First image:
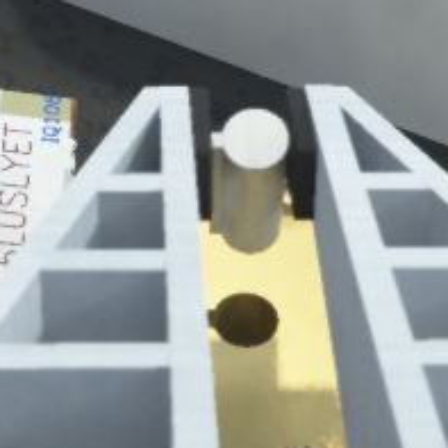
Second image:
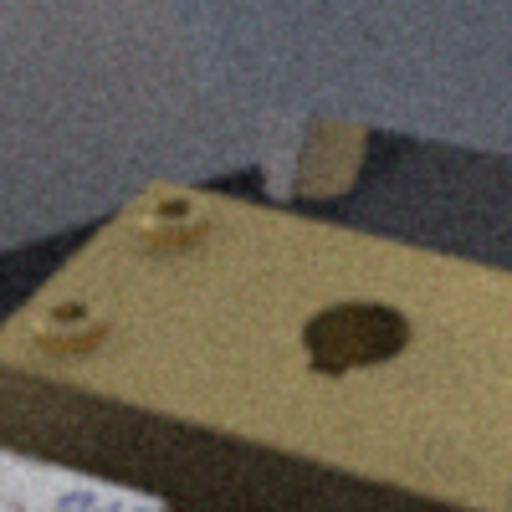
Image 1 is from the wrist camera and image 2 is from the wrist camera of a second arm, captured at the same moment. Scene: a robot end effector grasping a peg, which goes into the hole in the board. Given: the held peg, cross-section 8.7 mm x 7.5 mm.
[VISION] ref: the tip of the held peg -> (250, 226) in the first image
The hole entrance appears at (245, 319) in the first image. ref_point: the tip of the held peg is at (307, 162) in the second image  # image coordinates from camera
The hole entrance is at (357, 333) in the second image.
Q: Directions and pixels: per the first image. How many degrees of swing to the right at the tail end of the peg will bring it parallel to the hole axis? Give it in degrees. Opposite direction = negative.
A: 0
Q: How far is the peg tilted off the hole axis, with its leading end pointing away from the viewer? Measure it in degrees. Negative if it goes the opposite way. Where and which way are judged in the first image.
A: 16
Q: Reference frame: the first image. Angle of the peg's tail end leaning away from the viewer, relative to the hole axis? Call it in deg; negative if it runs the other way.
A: -16
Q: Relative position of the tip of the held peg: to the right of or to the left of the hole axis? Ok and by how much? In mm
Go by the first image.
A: Left, 0.3 mm
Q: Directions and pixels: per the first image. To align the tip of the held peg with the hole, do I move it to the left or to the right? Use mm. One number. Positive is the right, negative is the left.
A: 0.3
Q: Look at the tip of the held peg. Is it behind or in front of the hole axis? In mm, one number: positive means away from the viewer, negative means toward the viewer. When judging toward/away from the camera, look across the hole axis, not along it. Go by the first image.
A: 3.2
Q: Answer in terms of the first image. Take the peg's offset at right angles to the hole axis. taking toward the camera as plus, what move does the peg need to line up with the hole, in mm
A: +3.2 mm
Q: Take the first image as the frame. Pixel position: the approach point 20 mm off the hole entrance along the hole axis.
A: (253, 219)
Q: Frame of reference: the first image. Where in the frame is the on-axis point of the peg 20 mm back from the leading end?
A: (254, 156)
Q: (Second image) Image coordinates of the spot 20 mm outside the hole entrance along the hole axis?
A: (341, 112)
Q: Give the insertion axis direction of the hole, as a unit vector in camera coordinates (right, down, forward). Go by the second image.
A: [0.07, 0.83, 0.55]
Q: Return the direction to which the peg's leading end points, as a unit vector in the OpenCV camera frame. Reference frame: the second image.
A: [-0.16, 0.72, 0.68]
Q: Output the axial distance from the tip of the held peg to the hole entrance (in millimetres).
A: 14.8 mm
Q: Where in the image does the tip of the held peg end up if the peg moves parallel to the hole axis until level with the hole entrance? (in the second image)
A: (320, 323)
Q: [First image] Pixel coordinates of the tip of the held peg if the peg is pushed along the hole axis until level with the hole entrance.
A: (244, 299)
